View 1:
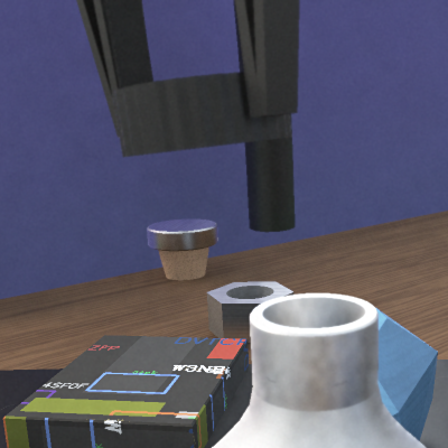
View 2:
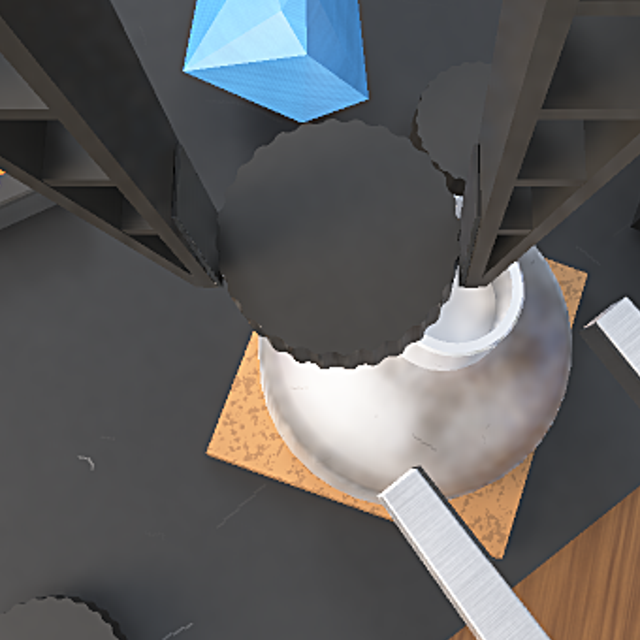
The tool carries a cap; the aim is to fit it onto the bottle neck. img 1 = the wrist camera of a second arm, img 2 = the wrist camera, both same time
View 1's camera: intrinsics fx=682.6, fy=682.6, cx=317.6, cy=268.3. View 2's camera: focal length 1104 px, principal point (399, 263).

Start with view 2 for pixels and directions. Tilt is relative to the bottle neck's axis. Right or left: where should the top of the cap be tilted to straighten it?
right
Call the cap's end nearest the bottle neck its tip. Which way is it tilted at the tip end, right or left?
right
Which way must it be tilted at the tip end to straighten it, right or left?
left
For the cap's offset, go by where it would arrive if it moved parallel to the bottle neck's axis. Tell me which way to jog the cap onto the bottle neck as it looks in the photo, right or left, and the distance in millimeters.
Right, 21.2 millimeters
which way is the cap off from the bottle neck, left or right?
left
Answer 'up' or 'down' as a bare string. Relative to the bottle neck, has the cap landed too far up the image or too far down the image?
down
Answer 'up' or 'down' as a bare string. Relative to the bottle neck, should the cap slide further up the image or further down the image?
up
